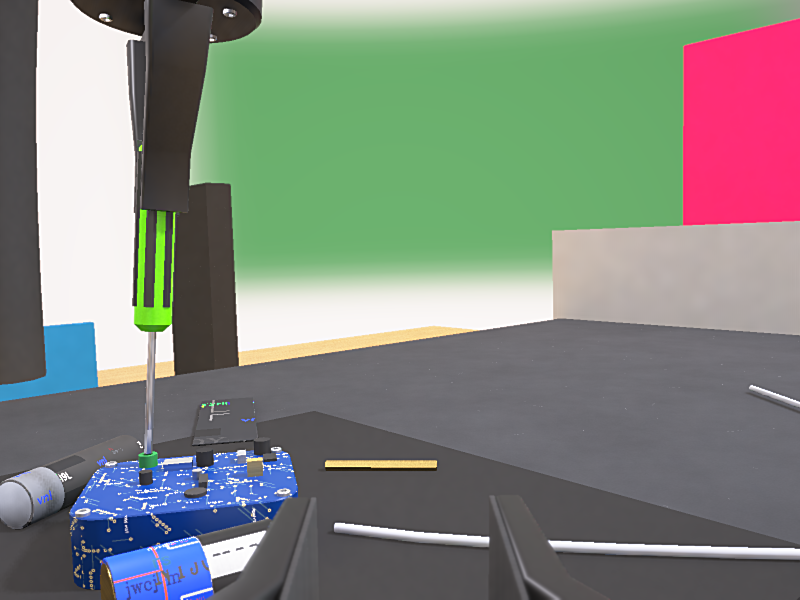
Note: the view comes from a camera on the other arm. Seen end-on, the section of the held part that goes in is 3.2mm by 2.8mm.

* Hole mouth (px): (147, 454)
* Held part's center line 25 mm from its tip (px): (150, 392)
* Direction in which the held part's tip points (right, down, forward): [-0.04, 1.00, 0.02]

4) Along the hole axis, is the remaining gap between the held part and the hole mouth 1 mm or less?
Yes
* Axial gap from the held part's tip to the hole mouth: 0 mm
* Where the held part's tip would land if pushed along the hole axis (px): (148, 454)
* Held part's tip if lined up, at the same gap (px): (147, 453)

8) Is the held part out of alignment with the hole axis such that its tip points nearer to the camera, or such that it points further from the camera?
Nearer

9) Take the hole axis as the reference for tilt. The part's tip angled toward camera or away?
toward

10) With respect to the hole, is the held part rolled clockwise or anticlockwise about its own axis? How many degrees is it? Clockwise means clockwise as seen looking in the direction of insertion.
Can't tell exactly from this view: probably between 16° clockwise and 39° anticlockwise. I'd look again from closer, or from another side.

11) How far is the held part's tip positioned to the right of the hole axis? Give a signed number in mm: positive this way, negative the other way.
0

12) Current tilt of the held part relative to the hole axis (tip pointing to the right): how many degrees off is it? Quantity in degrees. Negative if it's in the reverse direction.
-5
